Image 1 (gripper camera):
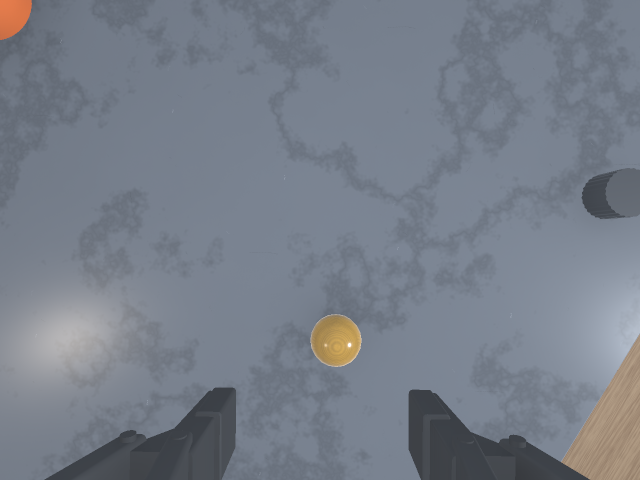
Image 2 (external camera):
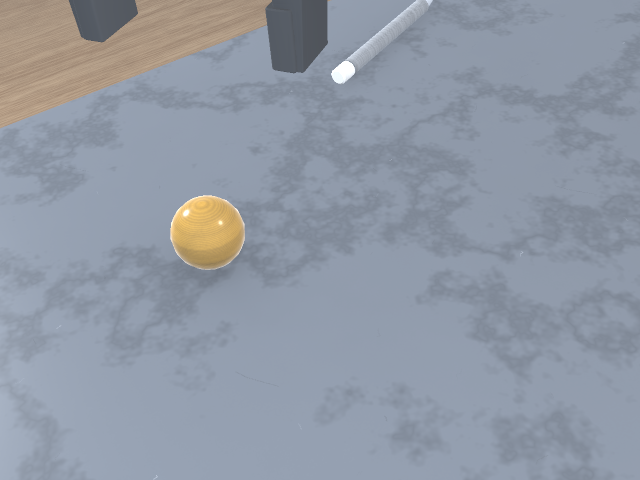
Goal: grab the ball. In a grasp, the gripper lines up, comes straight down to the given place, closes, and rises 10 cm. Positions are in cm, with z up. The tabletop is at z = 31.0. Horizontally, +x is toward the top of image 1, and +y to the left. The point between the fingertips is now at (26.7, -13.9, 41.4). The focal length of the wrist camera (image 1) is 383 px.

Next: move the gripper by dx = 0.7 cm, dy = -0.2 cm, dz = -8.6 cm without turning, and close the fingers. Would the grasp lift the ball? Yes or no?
Yes

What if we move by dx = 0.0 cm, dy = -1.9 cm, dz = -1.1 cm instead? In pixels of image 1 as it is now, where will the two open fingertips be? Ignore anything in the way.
(286, 406) and (447, 408)

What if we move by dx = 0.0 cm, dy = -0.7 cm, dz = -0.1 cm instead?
(253, 417) and (424, 419)

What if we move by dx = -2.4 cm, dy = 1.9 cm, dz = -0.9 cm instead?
(195, 465) and (358, 468)

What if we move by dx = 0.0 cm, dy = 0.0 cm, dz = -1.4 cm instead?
(243, 403) and (401, 405)

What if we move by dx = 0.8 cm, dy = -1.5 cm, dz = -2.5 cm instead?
(280, 376) and (429, 377)

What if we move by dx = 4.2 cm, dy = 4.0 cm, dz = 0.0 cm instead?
(135, 314) and (307, 315)

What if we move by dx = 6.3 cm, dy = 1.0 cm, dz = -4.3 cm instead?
(235, 256) and (370, 257)

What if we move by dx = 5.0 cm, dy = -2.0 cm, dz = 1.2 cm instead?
(281, 298) and (468, 300)
